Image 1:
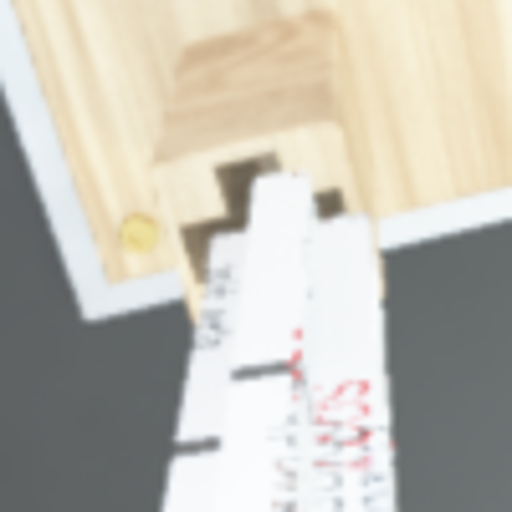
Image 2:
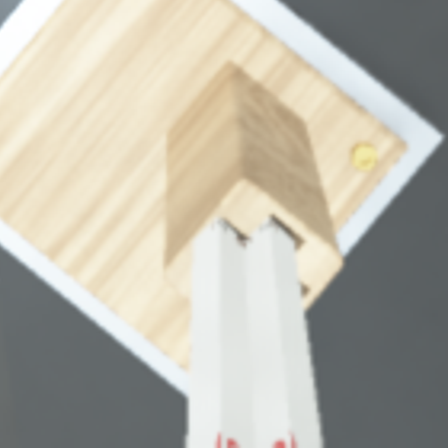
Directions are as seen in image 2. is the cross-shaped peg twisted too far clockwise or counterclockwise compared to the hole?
clockwise
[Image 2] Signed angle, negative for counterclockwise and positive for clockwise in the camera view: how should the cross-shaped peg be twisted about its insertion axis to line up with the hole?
-5°
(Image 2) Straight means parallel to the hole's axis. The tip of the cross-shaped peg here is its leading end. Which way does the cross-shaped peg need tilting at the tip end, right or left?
Left
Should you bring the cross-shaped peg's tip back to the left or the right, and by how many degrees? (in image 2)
The left, 2°
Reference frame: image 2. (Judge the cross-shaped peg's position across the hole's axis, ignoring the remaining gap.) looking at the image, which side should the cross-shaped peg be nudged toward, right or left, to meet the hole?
right
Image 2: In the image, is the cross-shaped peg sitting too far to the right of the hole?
No
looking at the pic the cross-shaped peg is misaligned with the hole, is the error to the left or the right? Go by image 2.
to the left
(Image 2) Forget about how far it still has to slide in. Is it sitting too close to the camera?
Yes
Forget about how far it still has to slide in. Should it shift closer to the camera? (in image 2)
No
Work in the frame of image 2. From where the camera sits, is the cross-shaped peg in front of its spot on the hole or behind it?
in front
